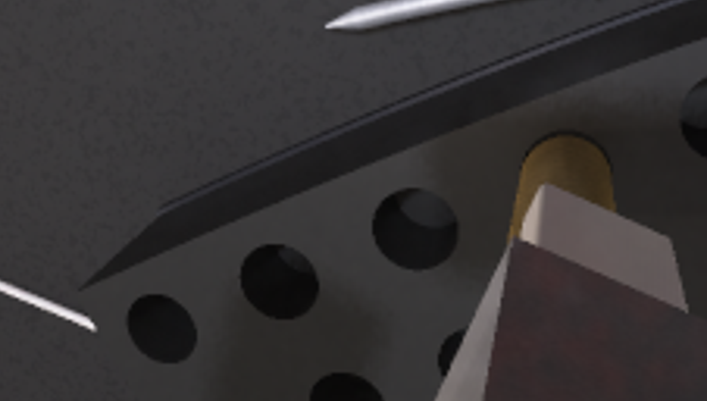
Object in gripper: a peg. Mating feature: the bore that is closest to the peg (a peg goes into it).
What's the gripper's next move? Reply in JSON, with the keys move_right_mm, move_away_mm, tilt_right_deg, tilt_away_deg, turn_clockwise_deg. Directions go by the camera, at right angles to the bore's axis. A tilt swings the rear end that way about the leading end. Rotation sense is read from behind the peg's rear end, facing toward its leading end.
{"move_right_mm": 0.1, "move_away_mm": 0.0, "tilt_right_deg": 0, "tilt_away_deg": 0, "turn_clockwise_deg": 0}

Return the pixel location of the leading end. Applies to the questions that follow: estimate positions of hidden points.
(566,177)

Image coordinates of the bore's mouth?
(566,173)

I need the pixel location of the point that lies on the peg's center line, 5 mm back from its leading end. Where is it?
(565,185)

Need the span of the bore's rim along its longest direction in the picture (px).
91

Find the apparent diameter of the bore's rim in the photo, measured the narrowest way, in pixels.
86

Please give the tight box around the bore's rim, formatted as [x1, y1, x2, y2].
[521, 129, 612, 216]

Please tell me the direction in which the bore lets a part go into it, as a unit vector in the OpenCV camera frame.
[0.02, -0.43, 0.90]

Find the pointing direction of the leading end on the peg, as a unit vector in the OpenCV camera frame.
[0.02, -0.43, 0.90]

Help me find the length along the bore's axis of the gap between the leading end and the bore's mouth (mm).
2.6

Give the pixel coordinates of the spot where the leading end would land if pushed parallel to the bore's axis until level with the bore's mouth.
(566,173)

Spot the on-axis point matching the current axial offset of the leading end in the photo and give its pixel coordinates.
(566,177)
